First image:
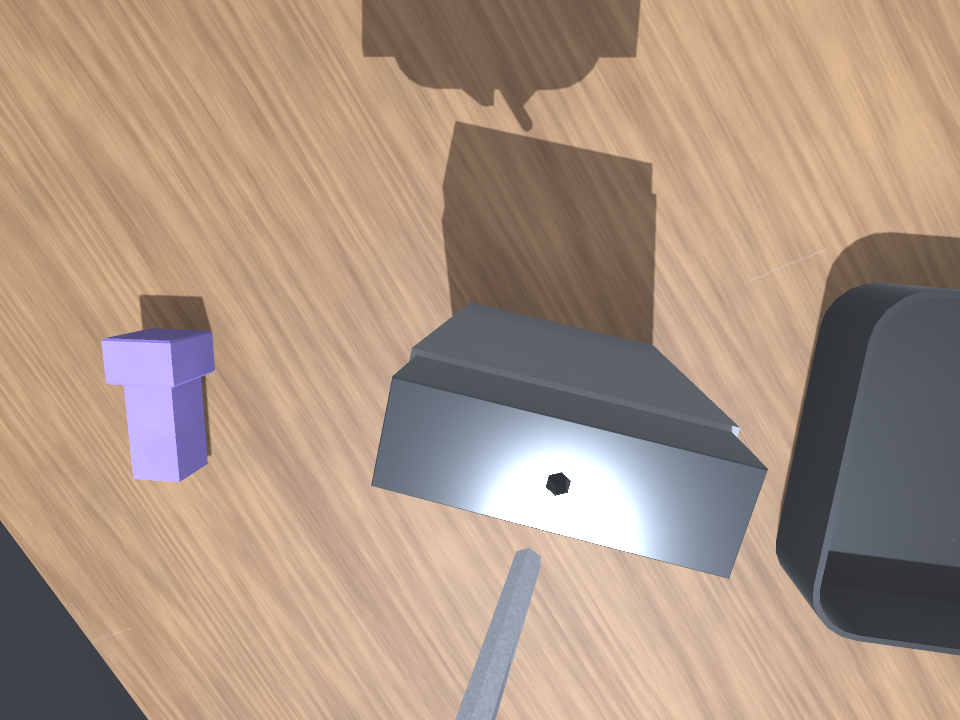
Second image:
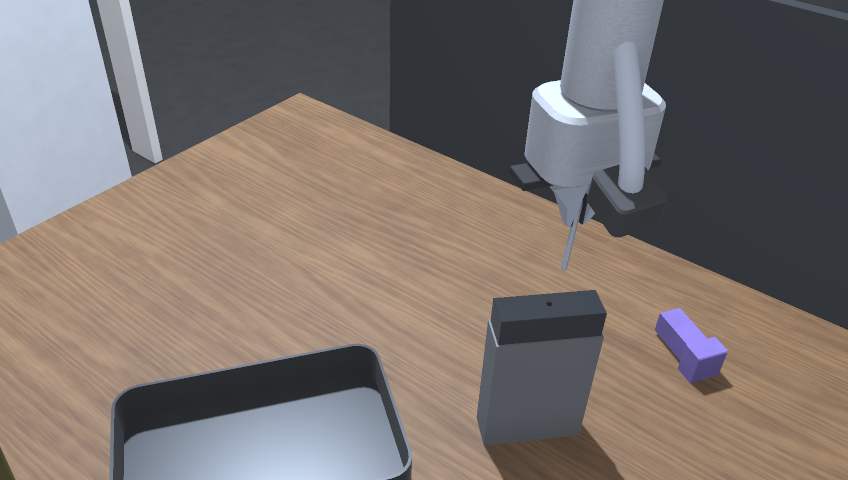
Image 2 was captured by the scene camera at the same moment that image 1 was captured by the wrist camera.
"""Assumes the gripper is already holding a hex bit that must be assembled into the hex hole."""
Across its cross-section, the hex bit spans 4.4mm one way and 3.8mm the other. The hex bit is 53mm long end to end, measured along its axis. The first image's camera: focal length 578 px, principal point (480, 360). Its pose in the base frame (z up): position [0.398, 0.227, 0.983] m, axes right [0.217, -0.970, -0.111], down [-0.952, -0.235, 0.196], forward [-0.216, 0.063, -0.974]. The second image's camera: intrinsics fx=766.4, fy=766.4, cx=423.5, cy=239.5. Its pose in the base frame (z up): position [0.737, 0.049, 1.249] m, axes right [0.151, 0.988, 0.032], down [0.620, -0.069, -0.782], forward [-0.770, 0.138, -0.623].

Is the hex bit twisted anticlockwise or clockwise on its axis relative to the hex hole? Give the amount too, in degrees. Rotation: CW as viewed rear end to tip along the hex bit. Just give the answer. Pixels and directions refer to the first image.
anticlockwise, 11°
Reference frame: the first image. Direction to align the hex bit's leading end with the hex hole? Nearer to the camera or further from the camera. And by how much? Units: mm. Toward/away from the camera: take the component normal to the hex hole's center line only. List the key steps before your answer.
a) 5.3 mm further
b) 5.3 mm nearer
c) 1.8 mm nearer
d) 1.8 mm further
The first image: tip at (528, 558), hex hole at (558, 484)
The second image: tip at (563, 269), hex hole at (549, 303)
Let g be the gap along the axis, d the offset away from the first image's camera, and s the offset to the right in the first image
s ≈ -5.2 mm
In the first image it looks 11.1 mm out along the axis: 0.4 g + 0.92 d + 0.05 s = 11.1
In the second image it looks 25.2 mm out along the axis: 0.74 g + 0.54 d - 0.4 s = 25.2
Solving: g = 32.6 mm, d = -1.8 mm
Answer: d
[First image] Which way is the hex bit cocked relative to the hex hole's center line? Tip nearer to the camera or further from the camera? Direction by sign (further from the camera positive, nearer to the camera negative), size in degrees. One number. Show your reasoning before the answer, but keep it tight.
Tip at (528, 558)
20 mm back along its center line: (493, 665)
If it were straight, that would be at (523, 645)
The difference has a component of 25.3 px further from the camera
At about 7.21 px/mm, that's 25.3 / 7.21 = 3.5 mm
Its rear end leans asin(3.5 / 20) = 10° that way, so its tip points nearer to the camera
Answer: -10
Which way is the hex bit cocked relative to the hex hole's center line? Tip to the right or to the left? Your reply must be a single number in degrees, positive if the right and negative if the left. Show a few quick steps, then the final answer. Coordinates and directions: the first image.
Tip at (528, 558)
20 mm back along its center line: (493, 665)
If it were straight, that would be at (523, 645)
The difference has a component of 31.2 px to the left
At about 8.19 px/mm, that's 31.2 / 8.19 = 3.8 mm
Its rear end leans asin(3.8 / 20) = 11° that way, so its tip points to the right
Answer: 11
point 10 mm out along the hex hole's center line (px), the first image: (559, 505)
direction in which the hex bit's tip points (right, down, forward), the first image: [0.29, -0.36, 0.89]
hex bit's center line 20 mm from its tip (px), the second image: (569, 244)
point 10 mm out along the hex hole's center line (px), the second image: (551, 293)
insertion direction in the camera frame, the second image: [-0.03, 0.78, 0.62]
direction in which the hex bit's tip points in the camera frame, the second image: [-0.14, 0.90, 0.42]
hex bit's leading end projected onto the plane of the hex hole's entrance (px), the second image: (556, 303)
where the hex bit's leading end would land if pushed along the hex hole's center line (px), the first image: (533, 476)
